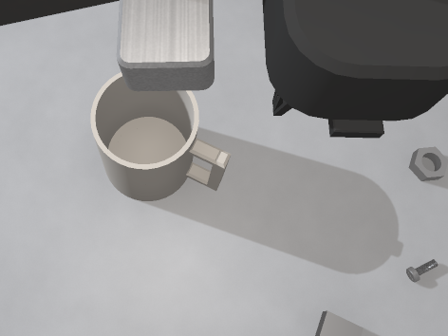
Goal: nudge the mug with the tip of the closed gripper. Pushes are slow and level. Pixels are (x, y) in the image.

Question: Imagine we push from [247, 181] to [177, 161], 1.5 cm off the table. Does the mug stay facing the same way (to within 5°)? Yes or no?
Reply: Yes
